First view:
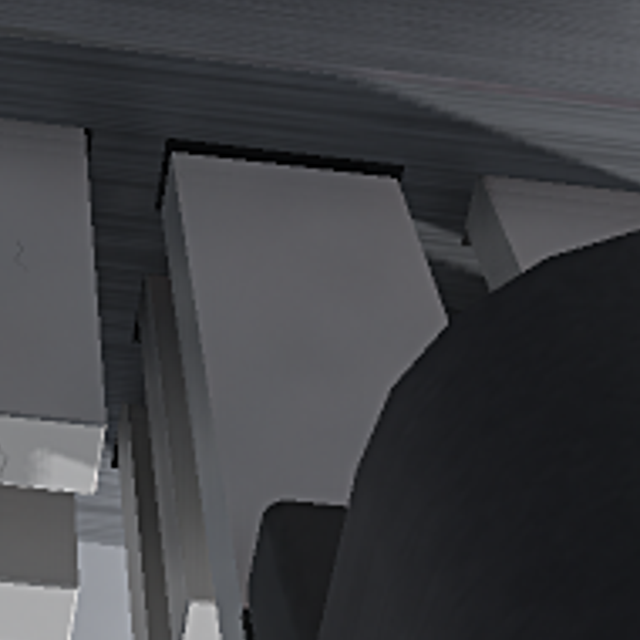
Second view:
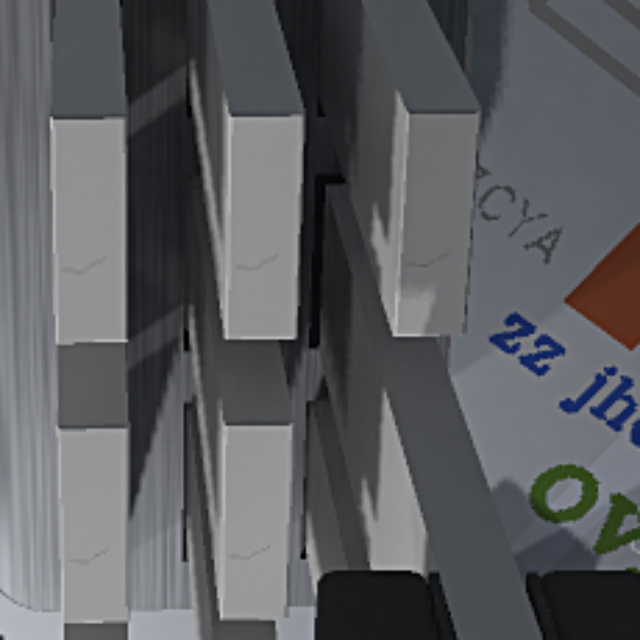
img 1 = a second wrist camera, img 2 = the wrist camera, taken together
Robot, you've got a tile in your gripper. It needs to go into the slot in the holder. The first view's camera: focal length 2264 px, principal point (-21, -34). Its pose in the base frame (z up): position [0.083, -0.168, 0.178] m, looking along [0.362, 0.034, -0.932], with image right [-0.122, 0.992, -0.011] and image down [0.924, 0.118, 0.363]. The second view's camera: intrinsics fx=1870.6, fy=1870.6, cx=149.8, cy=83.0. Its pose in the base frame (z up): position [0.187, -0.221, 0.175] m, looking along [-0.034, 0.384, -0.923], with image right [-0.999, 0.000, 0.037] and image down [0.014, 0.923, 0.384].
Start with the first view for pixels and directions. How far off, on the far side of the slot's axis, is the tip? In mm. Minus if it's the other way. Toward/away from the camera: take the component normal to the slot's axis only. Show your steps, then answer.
The first view: tip at (278, 193), slot at (278, 187)
The second view: tip at (349, 267), slot at (345, 262)
Let g be the gap along the axis, d the offset away from the first view's camera, and s the offset to the right in the first view
s ≈ -0.2 mm
In the first view it looks 0.5 mm out along the axis: 0.46 g + 0.89 d = 0.5
In the second view it looks 0.3 mm across the axis (right is positive): -0.99 d + 0.1 s = 0.3
Solving: g = 1.7 mm, d = -0.3 mm
Final answer: -0.3

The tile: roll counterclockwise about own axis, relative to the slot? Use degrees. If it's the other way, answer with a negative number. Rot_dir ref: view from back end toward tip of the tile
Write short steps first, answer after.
Across its tip, its midline runs from (166, 180) to (390, 206)
Matched to the slot, that would run from (166, 180) to (390, 206)
So it's rolled about 0°
Final answer: 0

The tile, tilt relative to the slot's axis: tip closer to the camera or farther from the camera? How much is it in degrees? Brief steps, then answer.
If it were straight, the tile would be seen about 28° from end-on
It's seen about 28° from end-on
Its back end leans 28 - 28 = 0°
Final answer: 0°
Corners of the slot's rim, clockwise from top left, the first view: (166, 137), (404, 165), (389, 236), (154, 209)
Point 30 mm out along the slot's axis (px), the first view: (328, 390)
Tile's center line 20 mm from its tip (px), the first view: (310, 322)
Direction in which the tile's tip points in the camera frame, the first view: [0.01, -0.36, 0.93]
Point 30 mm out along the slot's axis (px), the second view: (393, 436)
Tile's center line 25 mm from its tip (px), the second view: (390, 410)
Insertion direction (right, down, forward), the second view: [-0.04, -0.38, 0.92]
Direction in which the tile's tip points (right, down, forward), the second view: [-0.04, -0.38, 0.92]
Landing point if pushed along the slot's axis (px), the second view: (347, 260)
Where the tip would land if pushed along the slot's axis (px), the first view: (276, 185)
